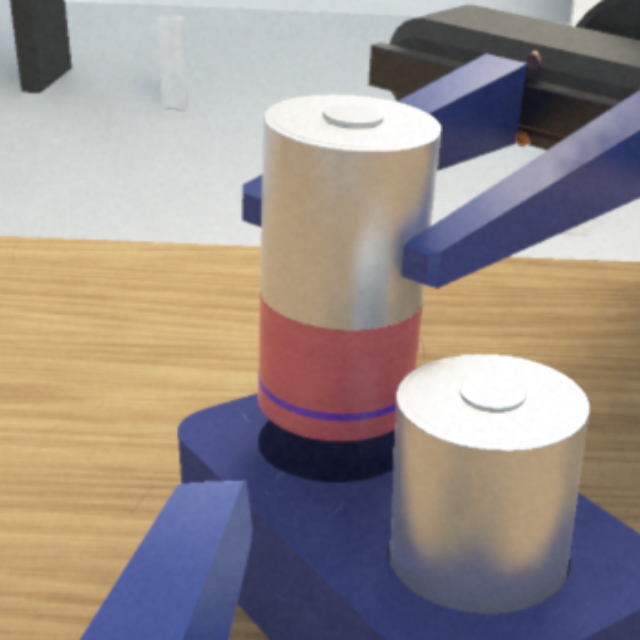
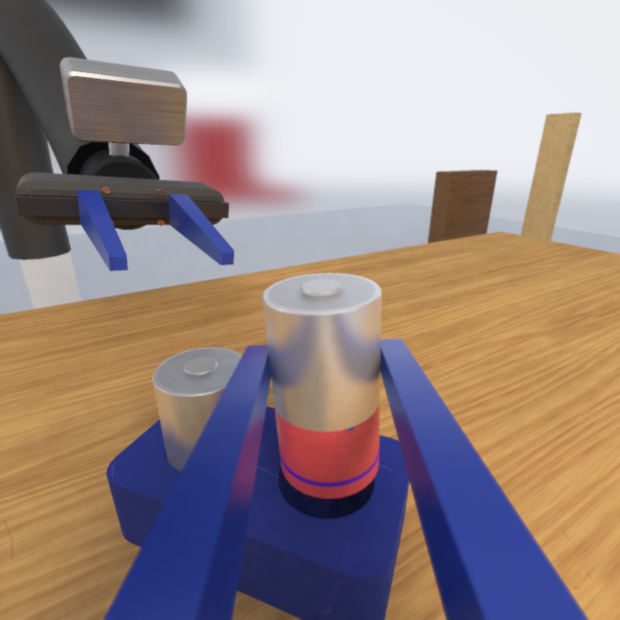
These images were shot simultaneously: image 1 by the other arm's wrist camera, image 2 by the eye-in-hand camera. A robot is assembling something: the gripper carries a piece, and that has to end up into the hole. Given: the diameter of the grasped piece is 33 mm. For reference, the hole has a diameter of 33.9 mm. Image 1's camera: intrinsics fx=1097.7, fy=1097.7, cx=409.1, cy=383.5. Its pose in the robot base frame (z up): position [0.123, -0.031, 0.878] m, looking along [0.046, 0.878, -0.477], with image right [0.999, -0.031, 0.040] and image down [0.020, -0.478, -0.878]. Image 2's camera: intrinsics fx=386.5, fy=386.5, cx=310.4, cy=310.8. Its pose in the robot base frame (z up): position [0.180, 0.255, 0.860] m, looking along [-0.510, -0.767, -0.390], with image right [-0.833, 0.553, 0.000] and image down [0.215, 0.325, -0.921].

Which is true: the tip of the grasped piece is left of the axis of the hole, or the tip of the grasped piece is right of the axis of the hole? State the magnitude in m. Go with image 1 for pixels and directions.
0.000 m

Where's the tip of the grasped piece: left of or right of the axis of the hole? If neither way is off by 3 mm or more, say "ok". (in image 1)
ok

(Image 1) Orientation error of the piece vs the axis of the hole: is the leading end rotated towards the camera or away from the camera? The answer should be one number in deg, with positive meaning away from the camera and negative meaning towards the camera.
2

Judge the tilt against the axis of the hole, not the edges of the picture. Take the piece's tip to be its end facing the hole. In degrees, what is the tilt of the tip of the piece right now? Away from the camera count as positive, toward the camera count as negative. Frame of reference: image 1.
+2°

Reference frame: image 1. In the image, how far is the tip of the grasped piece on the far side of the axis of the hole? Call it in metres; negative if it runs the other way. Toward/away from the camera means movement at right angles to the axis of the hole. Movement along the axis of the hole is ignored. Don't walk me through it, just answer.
0.001

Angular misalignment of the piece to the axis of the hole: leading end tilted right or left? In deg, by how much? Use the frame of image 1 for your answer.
Left, 3°
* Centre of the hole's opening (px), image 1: [336, 439]
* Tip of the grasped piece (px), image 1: [335, 399]
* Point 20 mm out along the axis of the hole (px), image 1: [337, 357]
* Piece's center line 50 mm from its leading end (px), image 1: [349, 176]
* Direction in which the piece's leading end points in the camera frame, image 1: [-0.09, 0.86, 0.50]
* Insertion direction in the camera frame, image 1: [-0.04, 0.88, 0.48]
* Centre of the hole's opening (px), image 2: [326, 476]
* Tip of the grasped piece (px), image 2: [329, 459]
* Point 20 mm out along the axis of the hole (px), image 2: [327, 430]
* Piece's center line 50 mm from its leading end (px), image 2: [323, 325]
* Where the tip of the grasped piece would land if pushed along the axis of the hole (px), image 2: [329, 478]
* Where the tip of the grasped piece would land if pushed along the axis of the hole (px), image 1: [335, 435]

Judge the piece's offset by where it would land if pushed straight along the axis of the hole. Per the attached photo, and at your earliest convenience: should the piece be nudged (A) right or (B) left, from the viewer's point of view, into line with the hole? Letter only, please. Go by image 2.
B

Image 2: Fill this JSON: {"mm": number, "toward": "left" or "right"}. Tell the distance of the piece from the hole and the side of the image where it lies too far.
{"mm": 1, "toward": "right"}
